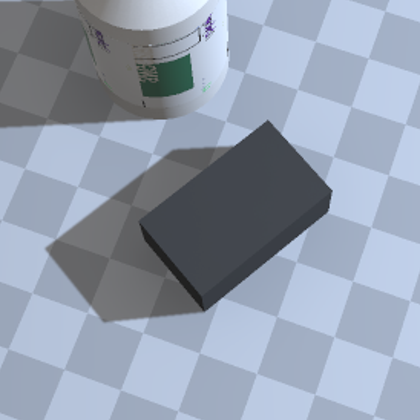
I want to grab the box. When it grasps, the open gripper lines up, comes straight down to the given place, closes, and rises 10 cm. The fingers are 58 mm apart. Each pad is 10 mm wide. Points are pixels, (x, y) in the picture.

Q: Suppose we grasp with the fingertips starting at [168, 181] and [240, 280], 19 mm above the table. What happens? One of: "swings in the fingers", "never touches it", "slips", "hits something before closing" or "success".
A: success
